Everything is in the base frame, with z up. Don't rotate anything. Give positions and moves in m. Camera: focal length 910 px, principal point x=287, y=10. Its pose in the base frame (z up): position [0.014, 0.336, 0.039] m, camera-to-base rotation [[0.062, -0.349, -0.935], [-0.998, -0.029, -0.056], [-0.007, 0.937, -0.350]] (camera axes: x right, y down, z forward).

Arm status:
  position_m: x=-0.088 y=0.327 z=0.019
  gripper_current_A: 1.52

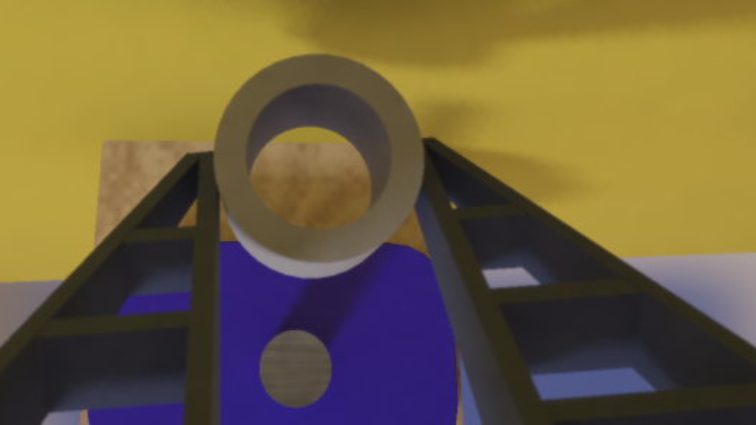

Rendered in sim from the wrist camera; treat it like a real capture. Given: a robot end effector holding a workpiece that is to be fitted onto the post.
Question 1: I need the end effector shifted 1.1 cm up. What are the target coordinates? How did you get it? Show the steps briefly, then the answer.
Now at x=-0.088 y=0.327 z=0.019
Move by x=0.000 y=0.000 z=0.011
x: -0.088 + 0.000 = -0.088
y: 0.327 + 0.000 = 0.327
z: 0.019 + 0.011 = 0.030
=> x=-0.088 y=0.327 z=0.030
